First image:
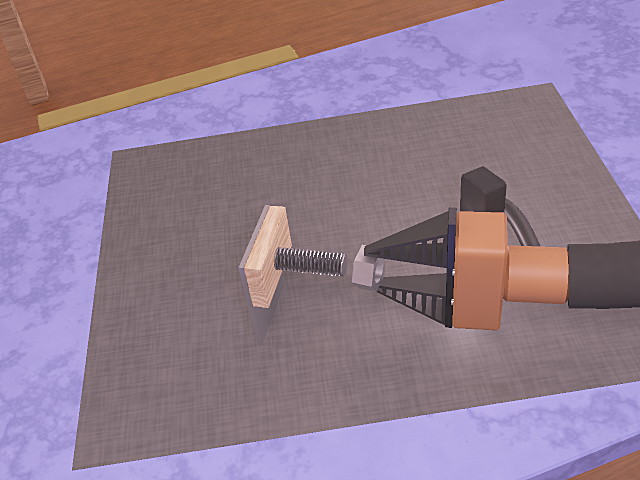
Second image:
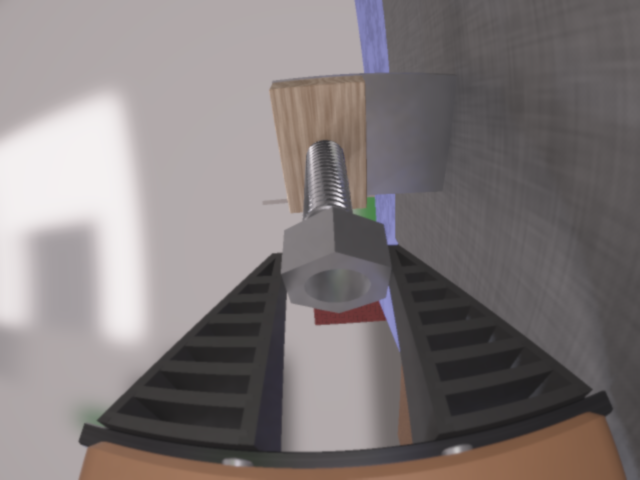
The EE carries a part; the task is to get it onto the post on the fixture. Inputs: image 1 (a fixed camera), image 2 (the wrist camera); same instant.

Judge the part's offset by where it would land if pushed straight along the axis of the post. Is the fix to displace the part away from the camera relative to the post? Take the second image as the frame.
Yes
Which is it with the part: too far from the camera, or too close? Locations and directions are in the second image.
Too close to the camera, 2.2 mm.
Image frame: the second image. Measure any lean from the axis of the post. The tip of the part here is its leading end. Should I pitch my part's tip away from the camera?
Yes.
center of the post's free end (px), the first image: (345, 265)
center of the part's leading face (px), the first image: (359, 266)
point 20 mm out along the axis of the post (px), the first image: (369, 267)
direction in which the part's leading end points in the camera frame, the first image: [-0.91, -0.19, 0.36]
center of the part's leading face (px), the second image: (335, 244)
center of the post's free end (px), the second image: (328, 227)
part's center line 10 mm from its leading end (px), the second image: (336, 268)
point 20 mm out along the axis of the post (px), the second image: (330, 267)
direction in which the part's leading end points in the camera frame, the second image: [-0.01, -0.78, 0.62]
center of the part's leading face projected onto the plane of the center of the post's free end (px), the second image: (333, 223)
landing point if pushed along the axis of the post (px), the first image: (345, 264)
